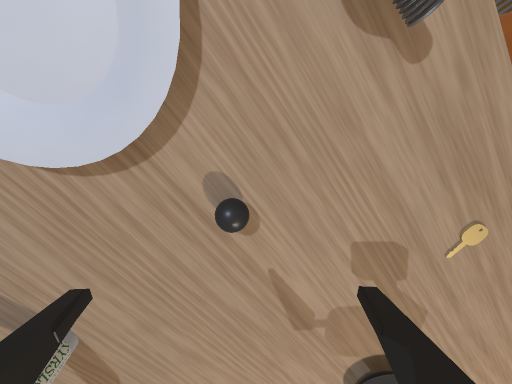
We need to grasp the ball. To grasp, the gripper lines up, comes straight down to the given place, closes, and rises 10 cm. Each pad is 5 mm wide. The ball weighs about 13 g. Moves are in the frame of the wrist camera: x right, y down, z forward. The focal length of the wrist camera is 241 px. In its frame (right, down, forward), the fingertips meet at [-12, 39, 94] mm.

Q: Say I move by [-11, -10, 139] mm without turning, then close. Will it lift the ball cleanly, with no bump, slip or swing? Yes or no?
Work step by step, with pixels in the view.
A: Open fingertips: [178, 222] and [285, 222]
Their height above the table: 30 mm
Way in: clear.
The fingers overlap it by 5 mm from their tips.
They meet a corner or a slope.
That's too steep for friction to hold.
Answer: No
